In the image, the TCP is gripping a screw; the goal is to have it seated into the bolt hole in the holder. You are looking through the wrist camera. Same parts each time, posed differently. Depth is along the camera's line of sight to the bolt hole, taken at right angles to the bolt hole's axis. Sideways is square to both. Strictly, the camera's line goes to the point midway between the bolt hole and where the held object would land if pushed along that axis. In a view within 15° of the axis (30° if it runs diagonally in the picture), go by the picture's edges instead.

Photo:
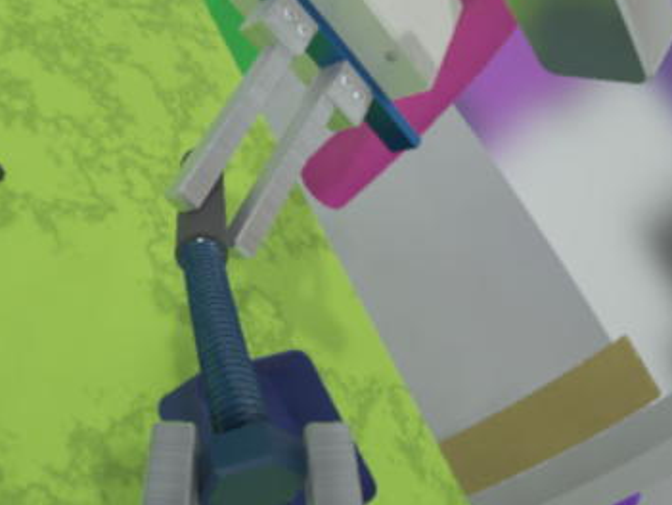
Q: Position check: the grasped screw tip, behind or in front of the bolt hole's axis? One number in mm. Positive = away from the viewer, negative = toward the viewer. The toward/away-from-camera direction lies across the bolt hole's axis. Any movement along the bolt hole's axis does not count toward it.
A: -3
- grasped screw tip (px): (201, 254)
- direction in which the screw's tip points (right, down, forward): [-0.24, -0.39, 0.89]

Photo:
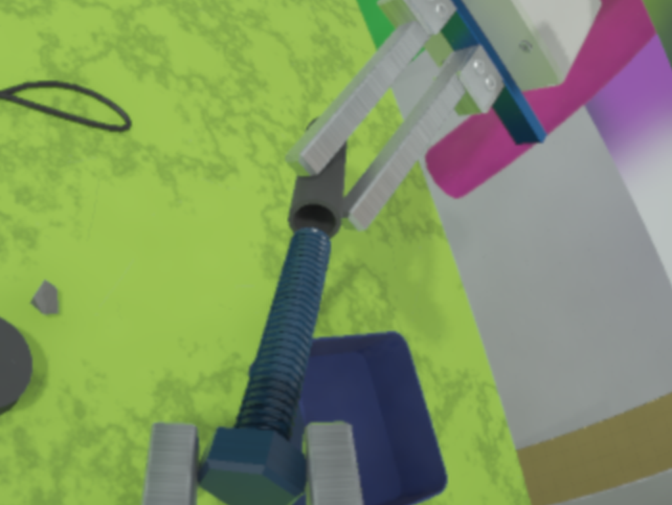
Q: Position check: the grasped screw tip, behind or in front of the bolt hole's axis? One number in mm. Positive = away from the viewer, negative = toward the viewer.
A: 0
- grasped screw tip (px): (311, 243)
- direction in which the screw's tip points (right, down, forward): [0.18, -0.44, 0.88]

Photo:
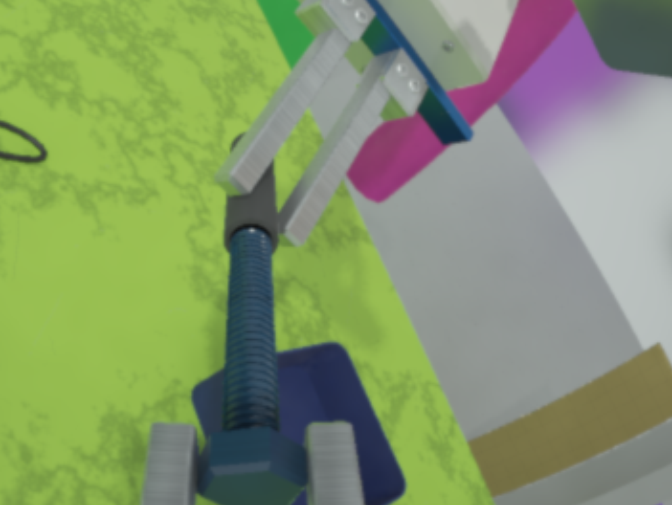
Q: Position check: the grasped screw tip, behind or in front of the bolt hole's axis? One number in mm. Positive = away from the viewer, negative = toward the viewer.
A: 0
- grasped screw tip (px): (250, 244)
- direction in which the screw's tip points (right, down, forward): [-0.05, -0.43, 0.90]

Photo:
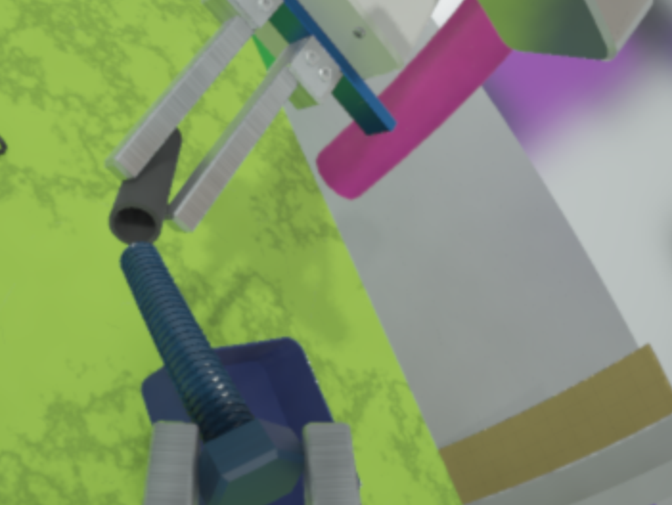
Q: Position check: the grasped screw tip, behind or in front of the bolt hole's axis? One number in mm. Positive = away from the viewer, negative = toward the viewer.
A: +3
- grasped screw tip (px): (138, 258)
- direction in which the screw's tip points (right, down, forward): [-0.47, -0.38, 0.80]

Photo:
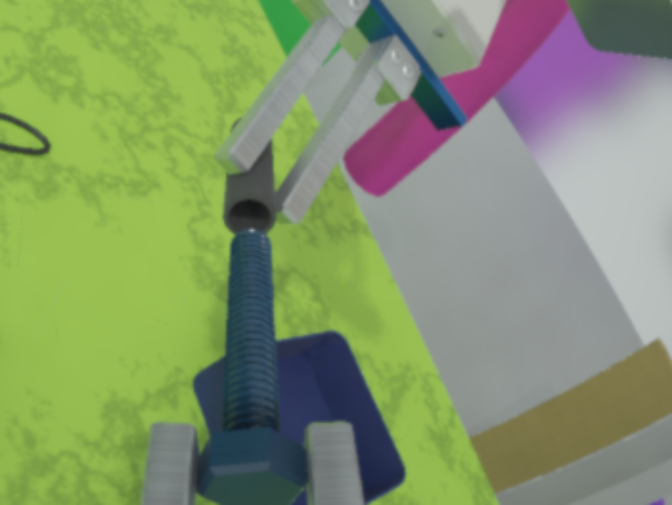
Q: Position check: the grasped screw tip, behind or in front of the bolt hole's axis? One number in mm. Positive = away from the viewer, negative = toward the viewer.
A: +2
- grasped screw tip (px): (250, 244)
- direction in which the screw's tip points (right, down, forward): [-0.05, -0.43, 0.90]

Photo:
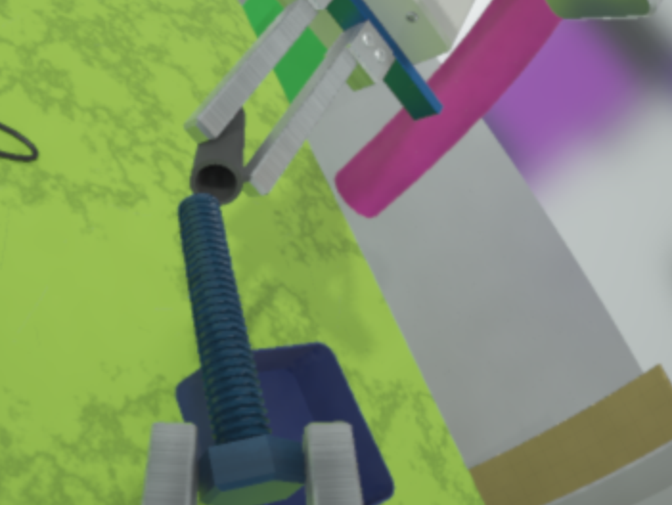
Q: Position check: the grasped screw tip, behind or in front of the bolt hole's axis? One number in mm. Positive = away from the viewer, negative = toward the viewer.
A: -2
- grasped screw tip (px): (198, 207)
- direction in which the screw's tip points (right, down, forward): [-0.23, -0.61, 0.76]

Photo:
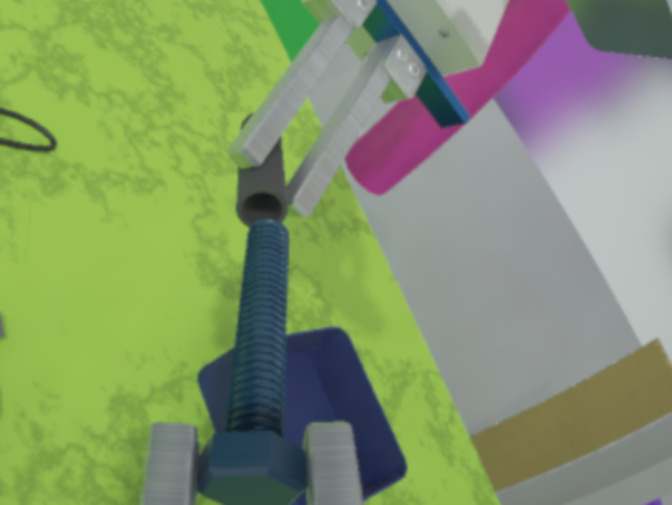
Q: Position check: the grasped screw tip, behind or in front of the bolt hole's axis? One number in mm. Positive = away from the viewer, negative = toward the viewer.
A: -3
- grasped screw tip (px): (268, 234)
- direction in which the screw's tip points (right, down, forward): [0.02, -0.48, 0.88]

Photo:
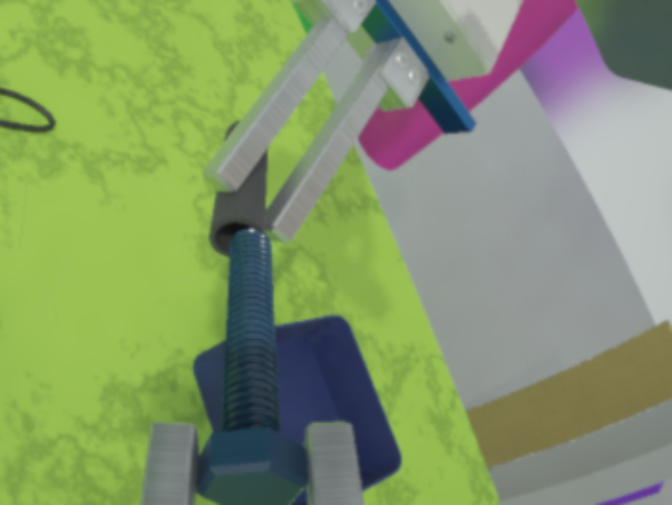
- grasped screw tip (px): (250, 244)
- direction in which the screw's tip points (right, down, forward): [-0.05, -0.43, 0.90]
